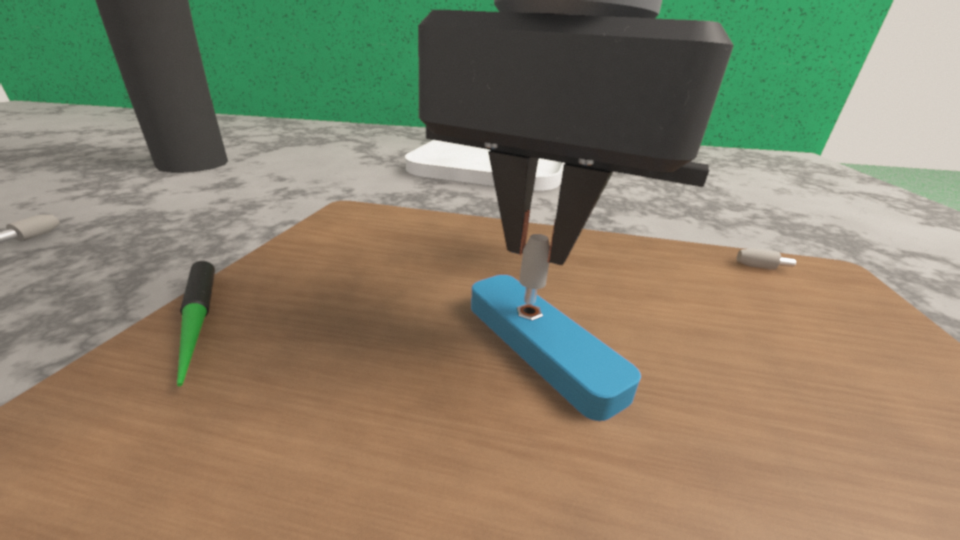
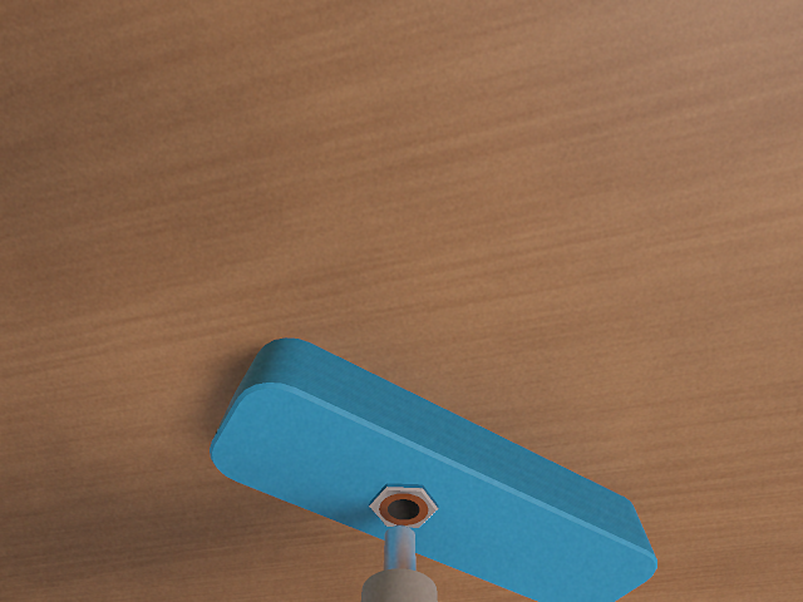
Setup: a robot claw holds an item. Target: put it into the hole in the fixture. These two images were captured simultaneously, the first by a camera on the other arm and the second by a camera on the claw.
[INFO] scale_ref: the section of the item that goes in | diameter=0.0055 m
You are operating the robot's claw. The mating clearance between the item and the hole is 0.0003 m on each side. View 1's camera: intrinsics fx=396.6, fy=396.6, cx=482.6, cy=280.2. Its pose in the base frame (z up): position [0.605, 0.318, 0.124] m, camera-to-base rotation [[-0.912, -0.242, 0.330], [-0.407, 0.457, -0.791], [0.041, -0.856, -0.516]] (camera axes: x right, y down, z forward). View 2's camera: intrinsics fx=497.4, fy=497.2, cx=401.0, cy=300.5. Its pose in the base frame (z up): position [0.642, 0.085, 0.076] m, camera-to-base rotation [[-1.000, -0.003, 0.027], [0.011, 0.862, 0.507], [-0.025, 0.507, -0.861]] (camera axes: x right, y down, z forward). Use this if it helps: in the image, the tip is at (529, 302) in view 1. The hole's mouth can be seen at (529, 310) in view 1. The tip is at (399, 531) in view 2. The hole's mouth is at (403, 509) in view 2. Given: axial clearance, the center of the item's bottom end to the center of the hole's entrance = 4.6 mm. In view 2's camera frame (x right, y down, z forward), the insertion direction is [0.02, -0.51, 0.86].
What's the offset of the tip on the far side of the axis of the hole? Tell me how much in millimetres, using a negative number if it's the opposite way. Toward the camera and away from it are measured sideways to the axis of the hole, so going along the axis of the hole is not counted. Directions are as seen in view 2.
0.1

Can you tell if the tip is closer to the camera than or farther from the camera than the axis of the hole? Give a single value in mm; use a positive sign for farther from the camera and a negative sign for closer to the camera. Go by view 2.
0.1

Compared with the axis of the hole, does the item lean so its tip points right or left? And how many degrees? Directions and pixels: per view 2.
left, 1°
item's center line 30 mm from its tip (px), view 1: (538, 244)
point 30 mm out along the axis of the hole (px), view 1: (536, 254)
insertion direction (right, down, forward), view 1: [-0.04, 0.86, 0.52]
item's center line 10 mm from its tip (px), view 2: (399, 585)
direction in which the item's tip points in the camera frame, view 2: [0.01, -0.48, 0.88]
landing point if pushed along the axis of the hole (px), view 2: (400, 509)
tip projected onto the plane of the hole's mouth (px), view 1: (528, 310)

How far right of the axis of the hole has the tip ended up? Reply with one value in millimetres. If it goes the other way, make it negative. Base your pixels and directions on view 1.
-0.6
